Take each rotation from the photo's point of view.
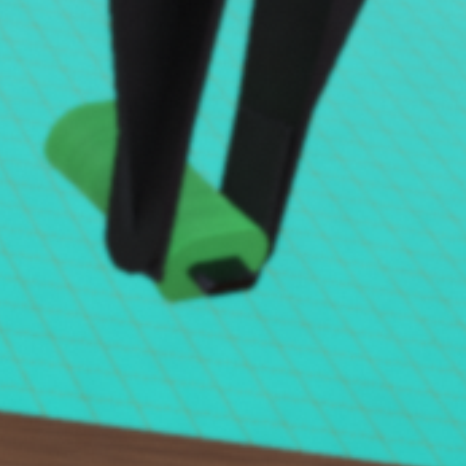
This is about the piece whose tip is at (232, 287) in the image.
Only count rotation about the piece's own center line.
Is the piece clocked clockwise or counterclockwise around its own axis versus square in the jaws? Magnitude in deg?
Counterclockwise, 9 degrees
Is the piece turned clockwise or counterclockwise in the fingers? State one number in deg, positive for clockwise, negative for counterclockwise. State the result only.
-9
